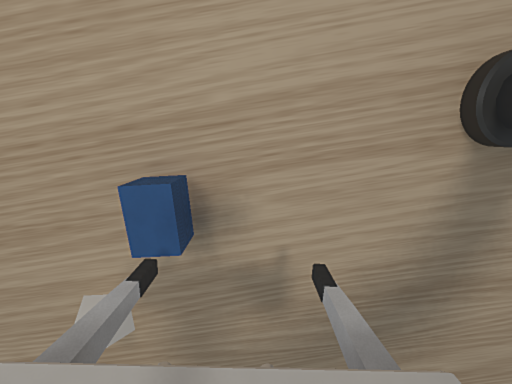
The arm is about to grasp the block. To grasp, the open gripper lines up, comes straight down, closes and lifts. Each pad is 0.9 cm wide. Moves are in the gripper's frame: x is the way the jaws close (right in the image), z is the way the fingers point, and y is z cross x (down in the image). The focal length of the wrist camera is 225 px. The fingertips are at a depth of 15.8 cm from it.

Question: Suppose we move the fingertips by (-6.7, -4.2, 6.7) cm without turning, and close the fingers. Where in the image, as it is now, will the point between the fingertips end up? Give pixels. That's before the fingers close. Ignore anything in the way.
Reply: (170, 186)

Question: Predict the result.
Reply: It's held firmly, and lifts cleanly.

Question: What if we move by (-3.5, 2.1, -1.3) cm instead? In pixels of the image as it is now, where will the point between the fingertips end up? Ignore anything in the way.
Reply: (180, 307)

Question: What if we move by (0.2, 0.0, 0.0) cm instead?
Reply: (238, 268)
